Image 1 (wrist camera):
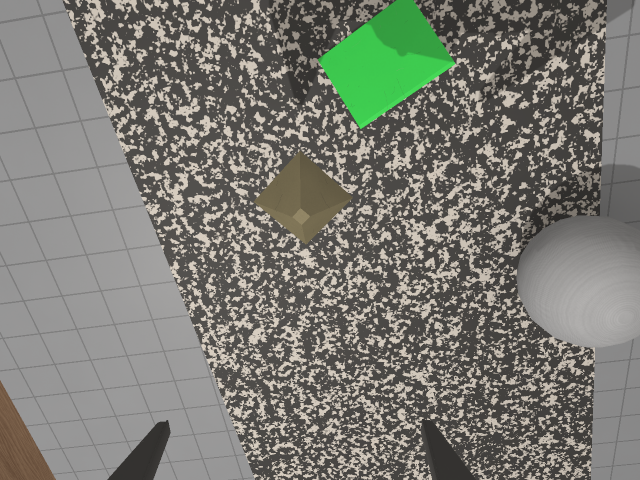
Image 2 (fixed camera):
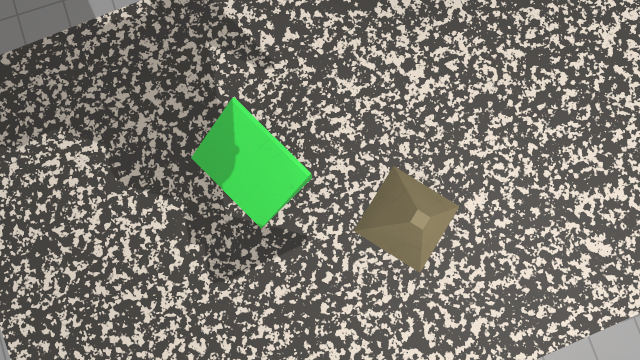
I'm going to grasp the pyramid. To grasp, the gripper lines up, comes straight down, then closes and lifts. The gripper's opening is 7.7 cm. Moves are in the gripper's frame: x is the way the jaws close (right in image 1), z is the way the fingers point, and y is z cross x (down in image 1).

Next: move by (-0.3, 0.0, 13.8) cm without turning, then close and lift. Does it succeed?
No.

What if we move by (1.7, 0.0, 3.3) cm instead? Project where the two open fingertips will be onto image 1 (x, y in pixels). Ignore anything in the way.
(242, 356) and (451, 354)

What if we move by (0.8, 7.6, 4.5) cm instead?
(240, 471) and (407, 471)

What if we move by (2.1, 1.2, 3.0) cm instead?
(253, 387) and (459, 385)
